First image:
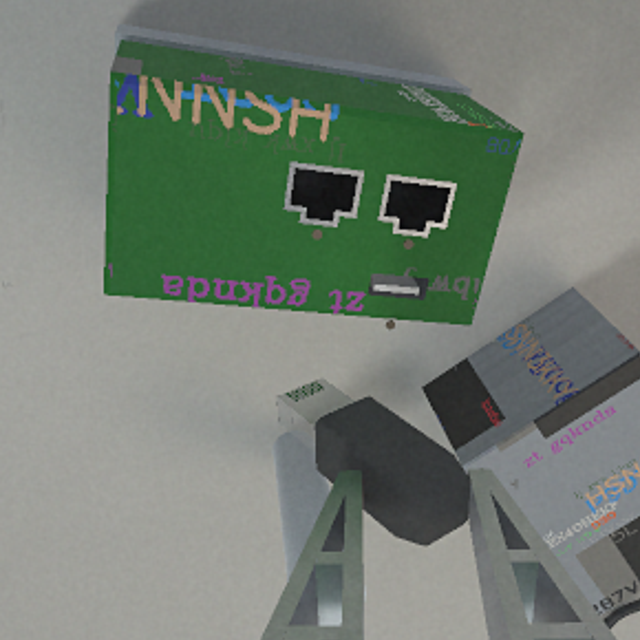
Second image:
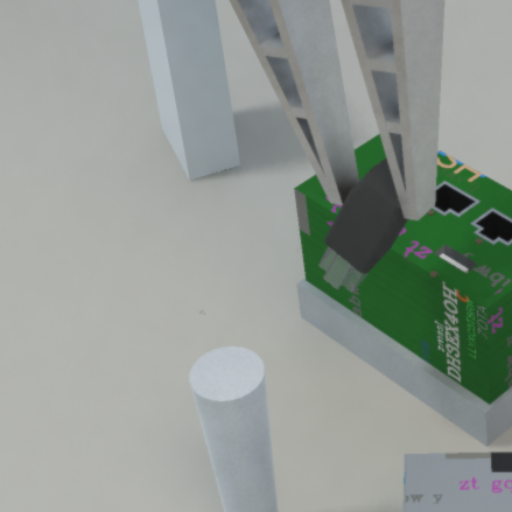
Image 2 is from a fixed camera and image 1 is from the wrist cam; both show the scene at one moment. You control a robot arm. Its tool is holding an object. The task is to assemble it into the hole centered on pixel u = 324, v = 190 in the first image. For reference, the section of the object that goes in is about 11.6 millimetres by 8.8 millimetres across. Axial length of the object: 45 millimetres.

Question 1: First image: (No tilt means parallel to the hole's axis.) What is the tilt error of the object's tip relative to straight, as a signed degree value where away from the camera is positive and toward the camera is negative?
-10.2°
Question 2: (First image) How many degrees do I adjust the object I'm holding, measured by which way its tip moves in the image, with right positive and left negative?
25.4°
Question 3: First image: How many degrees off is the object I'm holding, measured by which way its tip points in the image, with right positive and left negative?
-25.4°
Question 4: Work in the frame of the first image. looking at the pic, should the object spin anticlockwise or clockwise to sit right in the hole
clockwise
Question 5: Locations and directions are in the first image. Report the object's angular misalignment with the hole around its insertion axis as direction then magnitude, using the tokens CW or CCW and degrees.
CCW 11.5
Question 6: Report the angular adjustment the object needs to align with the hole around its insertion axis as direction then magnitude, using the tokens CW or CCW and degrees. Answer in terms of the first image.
CW 11.5
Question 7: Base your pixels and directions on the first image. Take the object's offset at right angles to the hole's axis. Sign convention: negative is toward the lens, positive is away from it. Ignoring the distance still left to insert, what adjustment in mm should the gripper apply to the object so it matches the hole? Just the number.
-40.1
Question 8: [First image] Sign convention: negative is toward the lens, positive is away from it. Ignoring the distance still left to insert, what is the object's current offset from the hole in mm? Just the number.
40.1
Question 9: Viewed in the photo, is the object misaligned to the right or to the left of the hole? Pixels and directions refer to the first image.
Left
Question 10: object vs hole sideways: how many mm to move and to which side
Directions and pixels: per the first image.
18.4 mm, right
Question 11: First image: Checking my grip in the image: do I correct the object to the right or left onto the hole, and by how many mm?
Right, 18.4 mm
